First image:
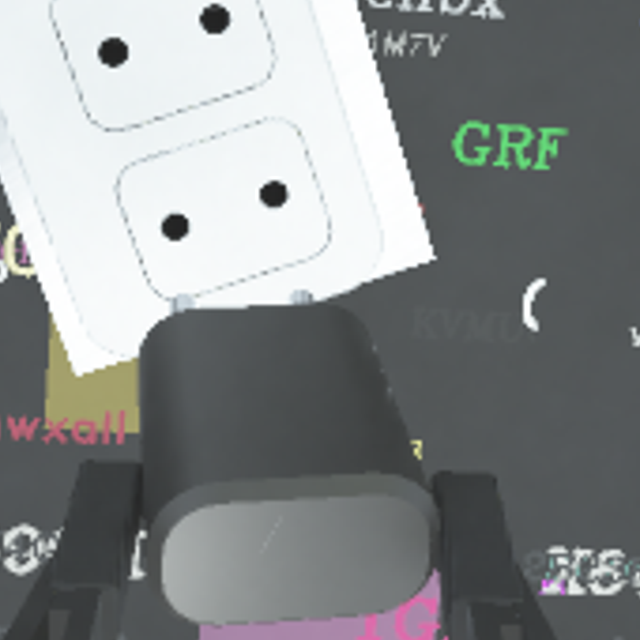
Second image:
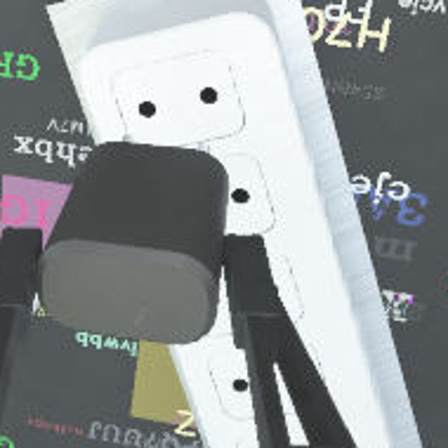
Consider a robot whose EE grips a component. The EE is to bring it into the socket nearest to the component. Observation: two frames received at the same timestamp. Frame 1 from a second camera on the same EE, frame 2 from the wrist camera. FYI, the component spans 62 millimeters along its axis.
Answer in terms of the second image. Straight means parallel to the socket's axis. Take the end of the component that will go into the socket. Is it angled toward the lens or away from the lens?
Away from the lens
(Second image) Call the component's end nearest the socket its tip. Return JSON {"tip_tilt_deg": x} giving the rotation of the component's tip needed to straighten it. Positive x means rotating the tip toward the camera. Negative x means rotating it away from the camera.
{"tip_tilt_deg": 4}
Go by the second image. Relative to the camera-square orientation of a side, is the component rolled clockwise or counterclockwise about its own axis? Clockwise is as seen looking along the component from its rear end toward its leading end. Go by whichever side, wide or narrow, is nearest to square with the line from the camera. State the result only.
counterclockwise
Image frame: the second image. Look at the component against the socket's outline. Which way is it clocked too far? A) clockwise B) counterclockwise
A
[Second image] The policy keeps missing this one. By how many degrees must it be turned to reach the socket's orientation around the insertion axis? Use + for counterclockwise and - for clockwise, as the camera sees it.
18°
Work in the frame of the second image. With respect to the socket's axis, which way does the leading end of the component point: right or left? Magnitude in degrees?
3 degrees right
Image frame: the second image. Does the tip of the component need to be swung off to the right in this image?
No.
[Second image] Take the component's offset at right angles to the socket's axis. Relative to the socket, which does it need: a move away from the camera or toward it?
away
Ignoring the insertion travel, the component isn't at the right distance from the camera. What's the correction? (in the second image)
Move it farther from the camera.
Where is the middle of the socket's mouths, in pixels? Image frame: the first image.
(224, 210)
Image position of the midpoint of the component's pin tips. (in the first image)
(241, 301)
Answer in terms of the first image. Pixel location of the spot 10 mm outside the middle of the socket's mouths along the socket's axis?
(227, 231)
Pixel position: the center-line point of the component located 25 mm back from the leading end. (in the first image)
(260, 386)
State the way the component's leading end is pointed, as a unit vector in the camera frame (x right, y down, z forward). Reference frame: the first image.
[-0.12, -0.28, 0.95]
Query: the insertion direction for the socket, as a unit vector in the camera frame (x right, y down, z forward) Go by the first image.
[-0.07, -0.21, 0.97]
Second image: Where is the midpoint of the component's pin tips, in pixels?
(165, 145)
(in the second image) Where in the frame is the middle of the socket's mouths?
(177, 102)
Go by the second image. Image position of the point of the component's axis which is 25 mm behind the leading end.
(151, 195)
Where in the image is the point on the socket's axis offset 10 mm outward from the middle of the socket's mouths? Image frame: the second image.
(175, 119)
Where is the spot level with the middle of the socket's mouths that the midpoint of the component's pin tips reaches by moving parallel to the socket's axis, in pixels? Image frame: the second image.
(173, 90)
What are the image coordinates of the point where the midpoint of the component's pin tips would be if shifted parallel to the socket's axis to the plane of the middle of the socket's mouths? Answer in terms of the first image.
(232, 231)
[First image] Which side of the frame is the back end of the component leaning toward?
Right
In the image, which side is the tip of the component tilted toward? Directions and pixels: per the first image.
Left
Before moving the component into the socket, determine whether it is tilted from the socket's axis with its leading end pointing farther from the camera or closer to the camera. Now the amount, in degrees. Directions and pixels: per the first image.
4 degrees closer
